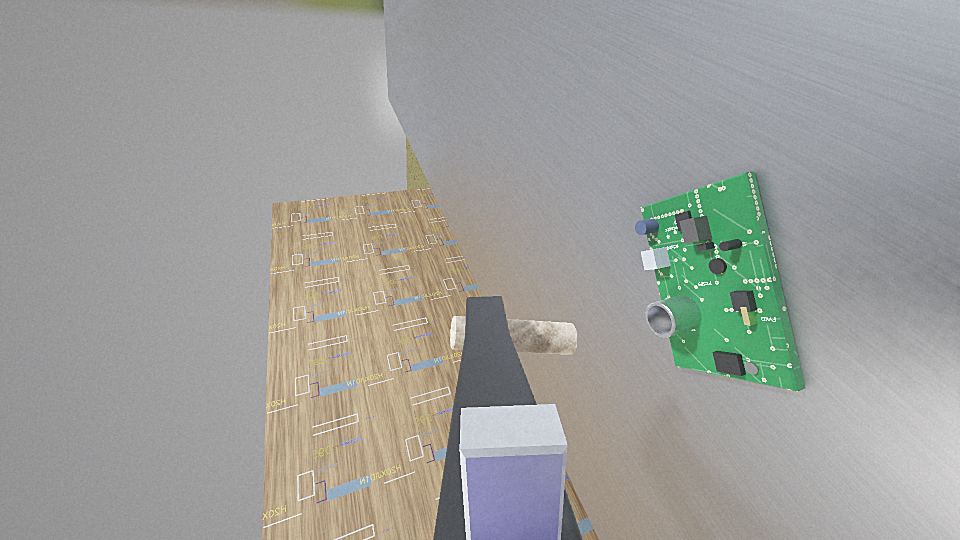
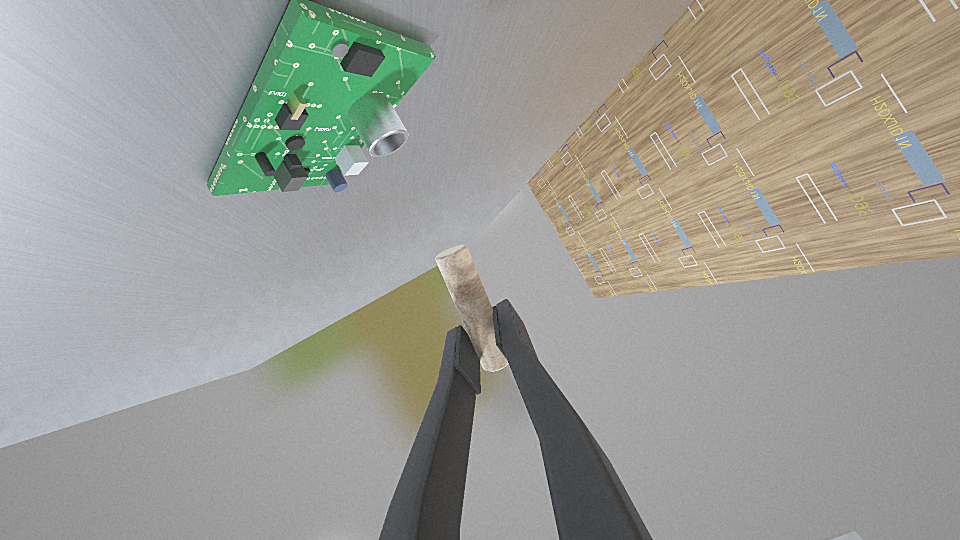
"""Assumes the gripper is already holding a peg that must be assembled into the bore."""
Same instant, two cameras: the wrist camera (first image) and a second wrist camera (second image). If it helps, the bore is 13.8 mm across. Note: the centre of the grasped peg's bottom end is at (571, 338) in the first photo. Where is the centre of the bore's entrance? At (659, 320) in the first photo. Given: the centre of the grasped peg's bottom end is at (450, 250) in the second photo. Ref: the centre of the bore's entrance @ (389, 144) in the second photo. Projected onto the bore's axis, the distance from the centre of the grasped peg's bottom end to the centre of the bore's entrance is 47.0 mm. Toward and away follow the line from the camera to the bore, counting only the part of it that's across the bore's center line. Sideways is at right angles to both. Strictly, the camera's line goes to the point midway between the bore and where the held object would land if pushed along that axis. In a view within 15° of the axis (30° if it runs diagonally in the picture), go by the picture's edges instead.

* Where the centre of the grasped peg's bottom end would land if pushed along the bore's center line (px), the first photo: (654, 315)
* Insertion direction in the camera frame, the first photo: [0.93, -0.16, 0.33]
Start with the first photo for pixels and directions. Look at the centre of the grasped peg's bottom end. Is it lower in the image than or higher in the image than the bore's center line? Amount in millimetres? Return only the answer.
Higher, 2.7 mm
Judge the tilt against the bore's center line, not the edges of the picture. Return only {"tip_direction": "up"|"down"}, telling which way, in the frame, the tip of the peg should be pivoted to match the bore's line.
{"tip_direction": "up"}
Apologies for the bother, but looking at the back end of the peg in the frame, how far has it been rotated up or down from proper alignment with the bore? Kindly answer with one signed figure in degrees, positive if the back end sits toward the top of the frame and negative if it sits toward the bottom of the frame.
+17.0°
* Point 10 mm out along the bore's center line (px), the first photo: (642, 324)
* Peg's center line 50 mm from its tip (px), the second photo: (496, 358)
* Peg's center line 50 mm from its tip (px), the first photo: (456, 332)
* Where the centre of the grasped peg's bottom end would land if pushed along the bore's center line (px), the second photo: (390, 148)
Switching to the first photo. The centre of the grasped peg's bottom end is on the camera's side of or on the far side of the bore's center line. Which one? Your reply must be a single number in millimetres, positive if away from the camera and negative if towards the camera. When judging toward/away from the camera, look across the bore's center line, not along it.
+1.5
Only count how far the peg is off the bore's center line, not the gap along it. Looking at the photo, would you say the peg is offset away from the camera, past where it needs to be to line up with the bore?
Yes
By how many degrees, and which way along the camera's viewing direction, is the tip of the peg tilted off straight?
4.1° toward the camera
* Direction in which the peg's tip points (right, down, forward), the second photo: [-0.37, -0.90, -0.23]
